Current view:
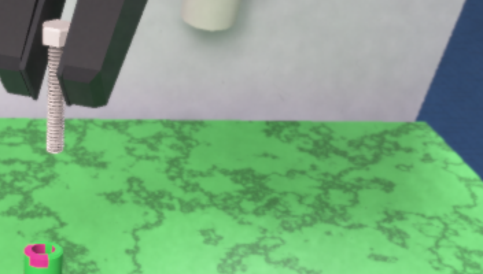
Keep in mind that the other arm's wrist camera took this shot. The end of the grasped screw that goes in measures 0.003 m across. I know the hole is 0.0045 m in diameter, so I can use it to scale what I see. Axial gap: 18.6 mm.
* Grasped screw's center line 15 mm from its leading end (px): (57, 62)
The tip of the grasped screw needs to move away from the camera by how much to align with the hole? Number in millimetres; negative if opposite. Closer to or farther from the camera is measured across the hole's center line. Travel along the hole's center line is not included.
-1
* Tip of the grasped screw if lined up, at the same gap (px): (44, 151)
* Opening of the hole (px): (43, 248)
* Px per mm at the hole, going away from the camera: 2.4
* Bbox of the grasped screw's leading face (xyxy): [46, 145, 63, 153]
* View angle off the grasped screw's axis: 63°
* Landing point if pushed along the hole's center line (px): (52, 246)
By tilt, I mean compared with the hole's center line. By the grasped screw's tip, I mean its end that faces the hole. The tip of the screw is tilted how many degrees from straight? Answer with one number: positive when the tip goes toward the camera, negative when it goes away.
-8°
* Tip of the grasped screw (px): (54, 149)
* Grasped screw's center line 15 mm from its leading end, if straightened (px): (57, 58)
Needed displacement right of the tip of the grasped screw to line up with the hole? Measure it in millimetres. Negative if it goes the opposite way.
-2
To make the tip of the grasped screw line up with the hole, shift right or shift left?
Left
